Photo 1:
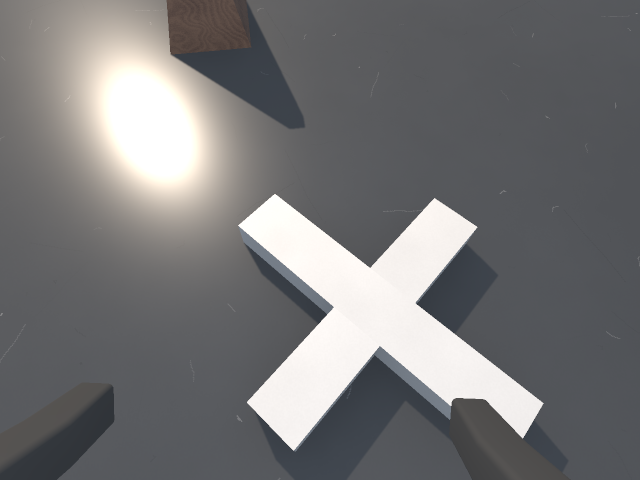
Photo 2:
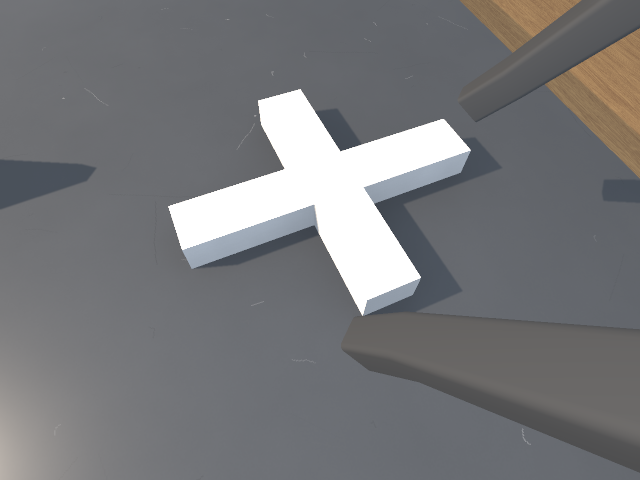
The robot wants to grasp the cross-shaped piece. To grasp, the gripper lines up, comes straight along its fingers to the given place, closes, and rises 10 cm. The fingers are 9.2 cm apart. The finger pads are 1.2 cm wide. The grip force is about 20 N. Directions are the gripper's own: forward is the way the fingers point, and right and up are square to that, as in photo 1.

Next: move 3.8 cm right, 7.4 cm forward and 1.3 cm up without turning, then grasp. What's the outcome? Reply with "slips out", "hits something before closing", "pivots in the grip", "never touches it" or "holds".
holds
